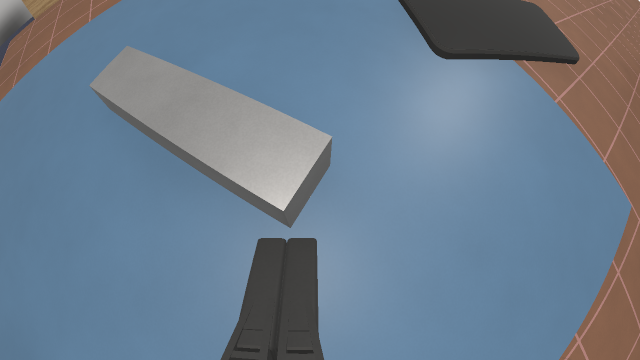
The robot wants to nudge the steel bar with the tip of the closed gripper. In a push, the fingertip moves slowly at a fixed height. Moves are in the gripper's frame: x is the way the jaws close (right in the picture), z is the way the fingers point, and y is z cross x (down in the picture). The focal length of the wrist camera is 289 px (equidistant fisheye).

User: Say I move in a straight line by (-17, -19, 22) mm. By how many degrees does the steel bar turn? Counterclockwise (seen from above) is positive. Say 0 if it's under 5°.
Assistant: 10

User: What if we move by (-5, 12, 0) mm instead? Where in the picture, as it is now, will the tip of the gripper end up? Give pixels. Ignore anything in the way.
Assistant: (277, 278)
